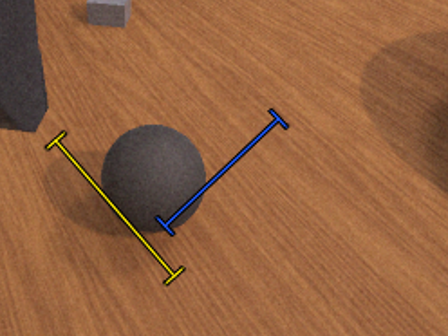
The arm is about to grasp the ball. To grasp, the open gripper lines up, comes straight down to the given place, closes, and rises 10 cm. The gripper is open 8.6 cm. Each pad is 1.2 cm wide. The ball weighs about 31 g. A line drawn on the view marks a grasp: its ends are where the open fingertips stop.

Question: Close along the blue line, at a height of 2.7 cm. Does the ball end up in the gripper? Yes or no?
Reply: No
